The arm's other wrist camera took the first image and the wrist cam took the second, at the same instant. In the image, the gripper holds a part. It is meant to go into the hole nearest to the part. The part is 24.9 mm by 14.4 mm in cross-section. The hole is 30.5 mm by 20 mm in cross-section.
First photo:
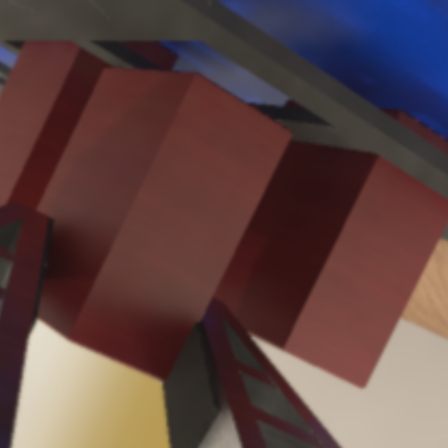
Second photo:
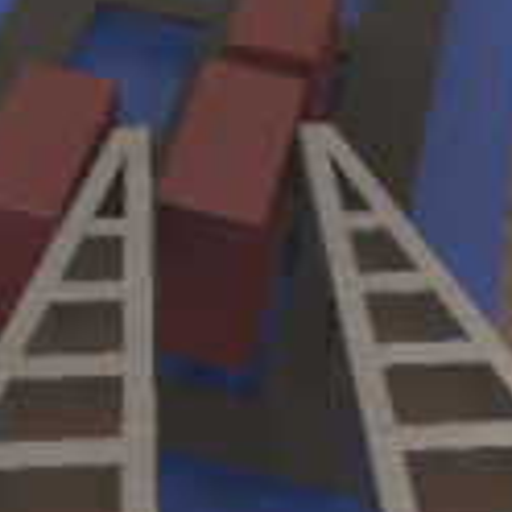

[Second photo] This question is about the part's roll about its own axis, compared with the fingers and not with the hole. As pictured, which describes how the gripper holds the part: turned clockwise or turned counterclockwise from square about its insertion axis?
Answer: It's held turned clockwise from square.
